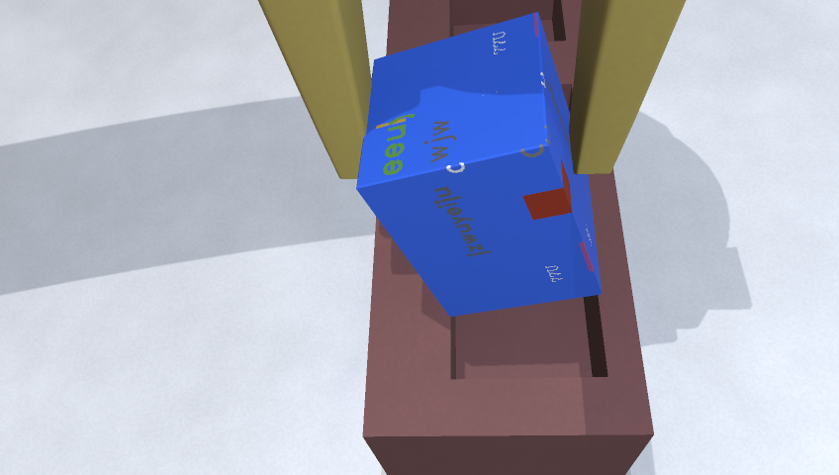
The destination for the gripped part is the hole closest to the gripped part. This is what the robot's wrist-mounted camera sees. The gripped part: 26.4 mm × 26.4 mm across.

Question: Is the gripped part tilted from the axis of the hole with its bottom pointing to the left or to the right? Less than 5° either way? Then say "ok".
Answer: Right

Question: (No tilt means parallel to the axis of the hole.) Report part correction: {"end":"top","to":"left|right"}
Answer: {"end":"top","to":"right"}

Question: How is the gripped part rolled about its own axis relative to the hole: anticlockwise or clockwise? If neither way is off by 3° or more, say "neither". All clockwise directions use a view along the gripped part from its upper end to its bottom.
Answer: neither

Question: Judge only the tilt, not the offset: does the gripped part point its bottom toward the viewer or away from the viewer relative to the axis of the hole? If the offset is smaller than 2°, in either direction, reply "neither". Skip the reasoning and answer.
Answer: Toward

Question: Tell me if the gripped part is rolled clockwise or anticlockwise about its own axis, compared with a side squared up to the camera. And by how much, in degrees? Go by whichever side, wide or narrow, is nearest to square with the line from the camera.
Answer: Clockwise, 19°

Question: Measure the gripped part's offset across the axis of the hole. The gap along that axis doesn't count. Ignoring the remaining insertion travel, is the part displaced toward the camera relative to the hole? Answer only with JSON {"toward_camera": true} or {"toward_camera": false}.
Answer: {"toward_camera": false}

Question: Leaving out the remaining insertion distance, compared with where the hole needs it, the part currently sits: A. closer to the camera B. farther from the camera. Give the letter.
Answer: B

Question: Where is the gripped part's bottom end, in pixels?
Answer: [520, 243]

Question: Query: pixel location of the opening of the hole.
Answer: [524, 307]

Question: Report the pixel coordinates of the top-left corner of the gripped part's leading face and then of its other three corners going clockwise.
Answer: [454, 200], [588, 172], [602, 294], [450, 317]

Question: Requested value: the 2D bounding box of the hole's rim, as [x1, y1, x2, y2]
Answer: [450, 241, 608, 379]

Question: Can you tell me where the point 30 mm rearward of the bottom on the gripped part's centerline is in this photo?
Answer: [466, 131]

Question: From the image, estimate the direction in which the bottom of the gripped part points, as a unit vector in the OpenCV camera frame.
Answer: [0.37, 0.55, 0.74]

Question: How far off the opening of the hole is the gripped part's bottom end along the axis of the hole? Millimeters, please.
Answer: 11.8 mm

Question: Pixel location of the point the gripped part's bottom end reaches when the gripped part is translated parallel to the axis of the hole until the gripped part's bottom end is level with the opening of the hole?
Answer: [519, 273]

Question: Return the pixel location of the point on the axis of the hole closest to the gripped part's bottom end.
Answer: [526, 278]

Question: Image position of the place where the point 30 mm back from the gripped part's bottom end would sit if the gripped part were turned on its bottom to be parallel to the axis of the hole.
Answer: [526, 137]
